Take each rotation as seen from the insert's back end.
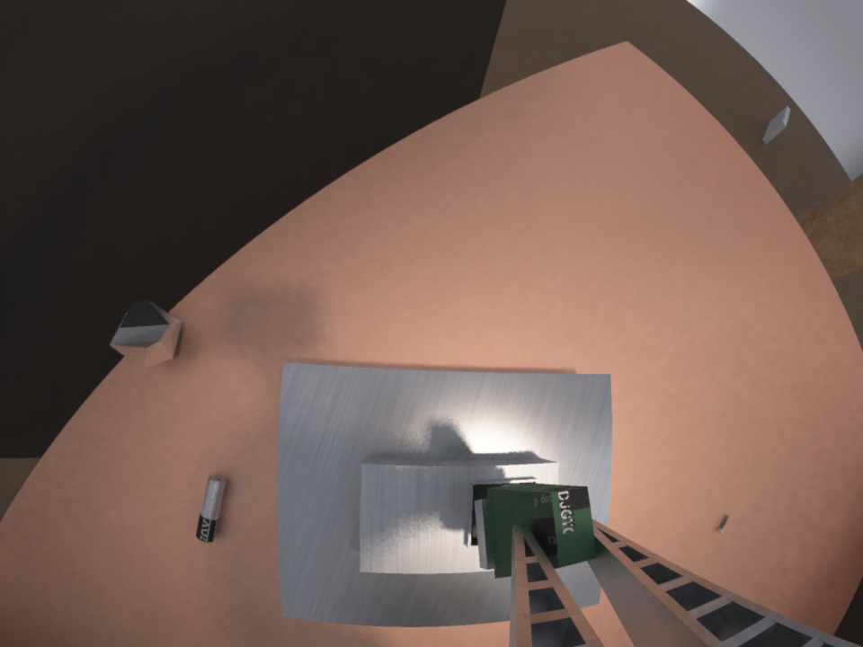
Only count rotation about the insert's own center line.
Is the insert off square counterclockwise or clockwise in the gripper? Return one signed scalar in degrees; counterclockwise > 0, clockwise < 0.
3
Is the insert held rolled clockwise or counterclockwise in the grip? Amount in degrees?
Counterclockwise, 3°
